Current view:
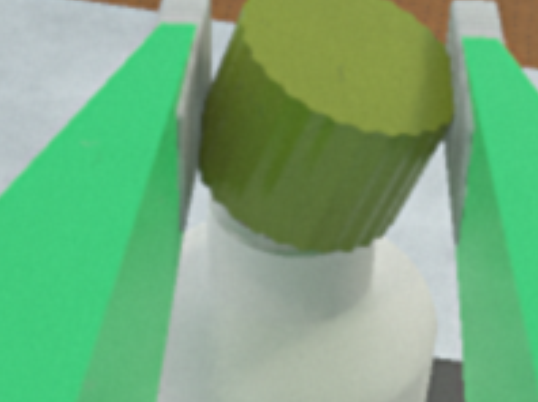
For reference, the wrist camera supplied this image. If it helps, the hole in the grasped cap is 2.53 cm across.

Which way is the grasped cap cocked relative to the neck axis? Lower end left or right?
left
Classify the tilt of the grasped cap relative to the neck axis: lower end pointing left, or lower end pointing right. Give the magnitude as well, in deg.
left, 17°
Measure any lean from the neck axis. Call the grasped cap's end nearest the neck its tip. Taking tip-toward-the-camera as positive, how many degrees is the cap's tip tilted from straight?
-3 degrees
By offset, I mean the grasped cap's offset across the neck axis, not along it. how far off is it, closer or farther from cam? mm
closer, 9 mm
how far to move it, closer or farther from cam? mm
farther, 9 mm
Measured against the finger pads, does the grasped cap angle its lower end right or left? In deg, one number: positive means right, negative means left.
-19
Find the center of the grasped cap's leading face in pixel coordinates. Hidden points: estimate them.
(296, 168)
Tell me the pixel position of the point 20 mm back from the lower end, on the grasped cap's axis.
(353, 54)
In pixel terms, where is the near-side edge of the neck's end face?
(290, 251)
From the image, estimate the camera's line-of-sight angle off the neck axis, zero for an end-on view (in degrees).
50°
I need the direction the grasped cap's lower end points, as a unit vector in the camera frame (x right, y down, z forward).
[-0.35, 0.73, 0.58]
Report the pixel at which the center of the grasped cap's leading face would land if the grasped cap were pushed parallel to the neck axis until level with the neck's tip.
(291, 238)
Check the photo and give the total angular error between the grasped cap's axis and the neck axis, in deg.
17°
